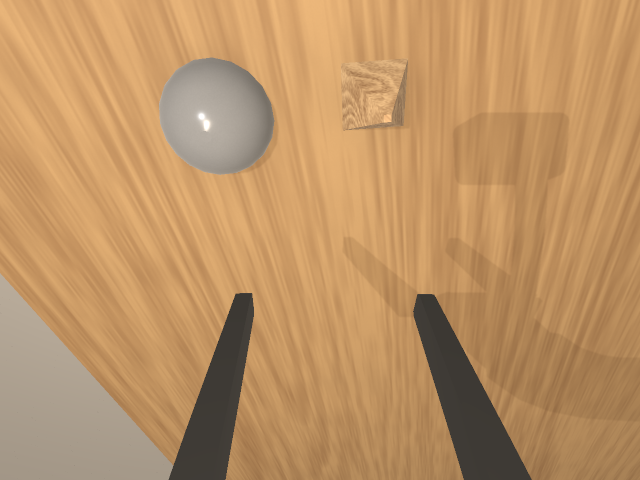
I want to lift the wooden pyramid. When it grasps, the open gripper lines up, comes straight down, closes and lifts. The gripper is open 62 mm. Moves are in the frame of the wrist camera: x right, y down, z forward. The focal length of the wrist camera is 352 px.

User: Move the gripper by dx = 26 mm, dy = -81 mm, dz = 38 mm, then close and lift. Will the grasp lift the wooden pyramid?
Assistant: Yes

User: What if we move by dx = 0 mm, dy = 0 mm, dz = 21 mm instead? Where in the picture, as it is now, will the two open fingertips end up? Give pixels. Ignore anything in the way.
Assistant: [262, 293] and [402, 294]

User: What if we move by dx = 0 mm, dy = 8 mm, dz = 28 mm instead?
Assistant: [265, 308] and [398, 308]

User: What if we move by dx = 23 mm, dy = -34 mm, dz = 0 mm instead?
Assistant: [313, 212] and [474, 214]

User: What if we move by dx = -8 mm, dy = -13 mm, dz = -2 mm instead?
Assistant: [231, 268] and [395, 269]
